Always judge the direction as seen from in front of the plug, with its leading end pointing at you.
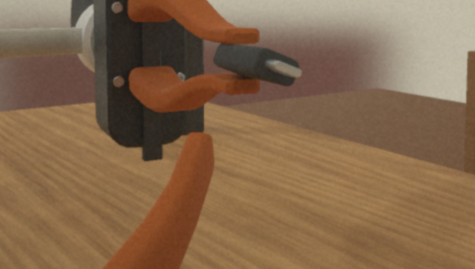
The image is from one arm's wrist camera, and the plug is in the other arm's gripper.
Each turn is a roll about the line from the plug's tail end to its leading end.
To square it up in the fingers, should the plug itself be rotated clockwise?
no
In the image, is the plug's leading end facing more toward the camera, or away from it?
toward
